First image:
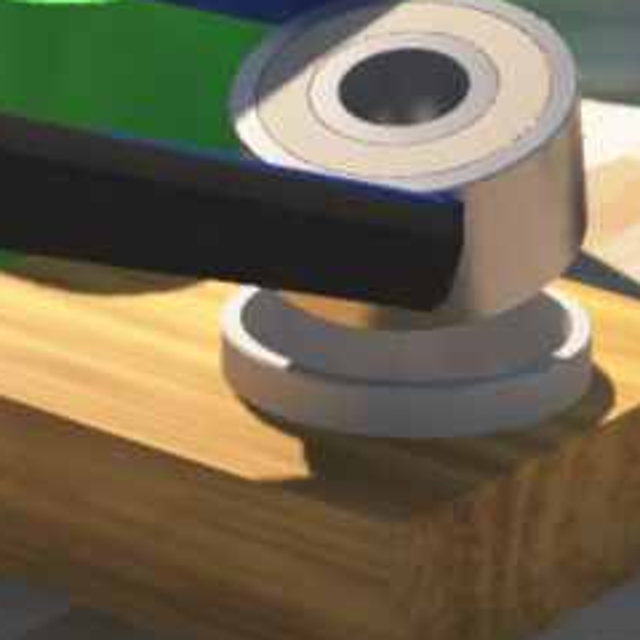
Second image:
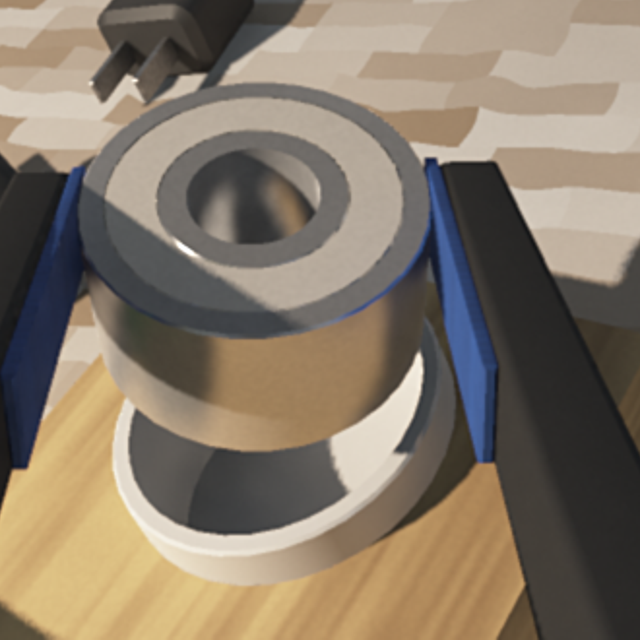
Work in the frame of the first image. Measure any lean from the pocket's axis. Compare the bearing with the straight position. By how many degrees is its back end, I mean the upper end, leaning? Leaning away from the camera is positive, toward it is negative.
-19°
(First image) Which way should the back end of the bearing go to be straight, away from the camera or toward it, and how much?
Away from the camera, 19 degrees.
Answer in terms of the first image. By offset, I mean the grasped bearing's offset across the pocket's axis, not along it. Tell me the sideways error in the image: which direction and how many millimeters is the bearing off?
Right, 1.1 mm
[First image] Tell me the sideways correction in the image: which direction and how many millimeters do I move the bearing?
Left, 1.1 mm
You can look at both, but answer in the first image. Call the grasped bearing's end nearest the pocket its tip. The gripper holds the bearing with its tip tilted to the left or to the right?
The tip is tilted to the right.
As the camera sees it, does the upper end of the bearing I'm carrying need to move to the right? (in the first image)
Yes
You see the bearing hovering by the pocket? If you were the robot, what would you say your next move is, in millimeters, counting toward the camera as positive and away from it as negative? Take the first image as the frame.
-3.8 mm
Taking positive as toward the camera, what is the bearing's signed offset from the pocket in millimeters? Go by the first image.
+3.8 mm
